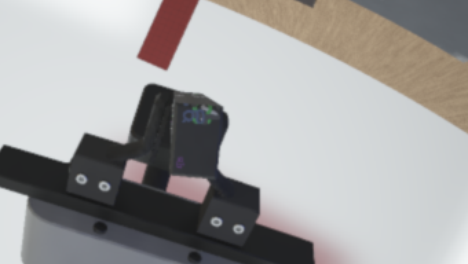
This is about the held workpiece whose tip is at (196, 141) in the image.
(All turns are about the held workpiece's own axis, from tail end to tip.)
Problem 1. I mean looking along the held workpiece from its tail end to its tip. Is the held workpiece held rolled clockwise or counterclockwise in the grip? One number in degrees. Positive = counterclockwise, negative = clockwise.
-13
